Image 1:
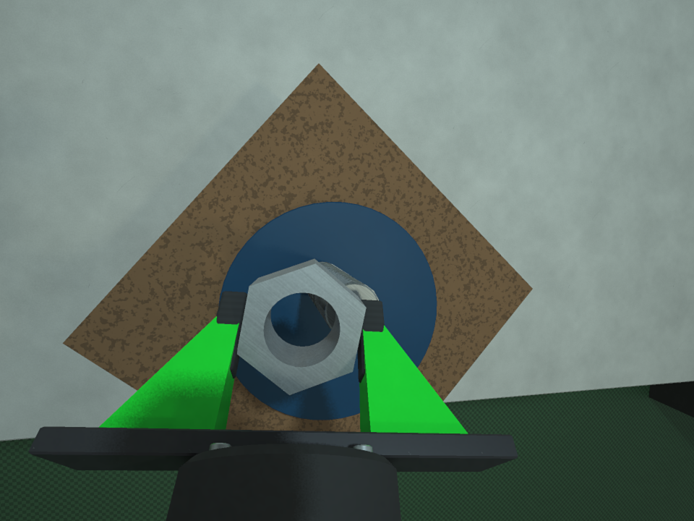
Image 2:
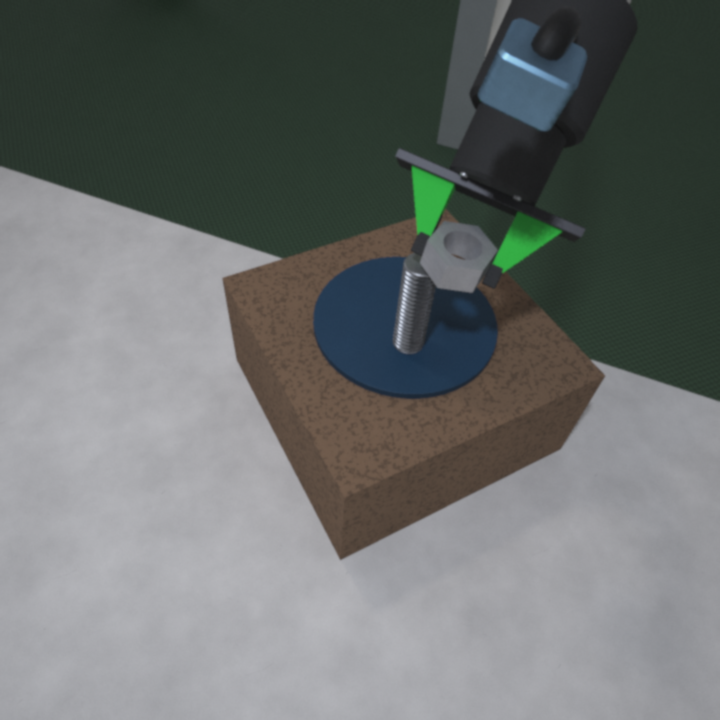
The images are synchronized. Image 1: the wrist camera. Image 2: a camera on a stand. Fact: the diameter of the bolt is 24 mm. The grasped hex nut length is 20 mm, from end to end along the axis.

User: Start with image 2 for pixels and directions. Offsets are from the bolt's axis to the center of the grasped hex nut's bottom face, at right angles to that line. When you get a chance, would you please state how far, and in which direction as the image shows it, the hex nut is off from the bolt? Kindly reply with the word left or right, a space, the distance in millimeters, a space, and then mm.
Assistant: right 20 mm
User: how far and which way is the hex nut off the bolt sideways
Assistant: 20 mm right
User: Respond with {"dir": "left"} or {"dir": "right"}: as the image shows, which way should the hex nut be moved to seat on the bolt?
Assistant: {"dir": "left"}
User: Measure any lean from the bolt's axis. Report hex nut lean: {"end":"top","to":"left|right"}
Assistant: {"end":"top","to":"right"}
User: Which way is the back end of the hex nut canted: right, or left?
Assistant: It's canted right.
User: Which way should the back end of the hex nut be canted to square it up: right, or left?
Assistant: It should be canted left.
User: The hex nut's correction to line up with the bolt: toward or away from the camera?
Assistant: Away
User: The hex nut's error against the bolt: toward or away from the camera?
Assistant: Toward
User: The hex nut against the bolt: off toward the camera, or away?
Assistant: toward the camera
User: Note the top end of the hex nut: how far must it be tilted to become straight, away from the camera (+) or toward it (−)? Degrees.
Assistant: 2°
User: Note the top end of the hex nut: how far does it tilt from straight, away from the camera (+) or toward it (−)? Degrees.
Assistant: -2°
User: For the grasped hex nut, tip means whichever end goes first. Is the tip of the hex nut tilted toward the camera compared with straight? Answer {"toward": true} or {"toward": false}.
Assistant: {"toward": false}
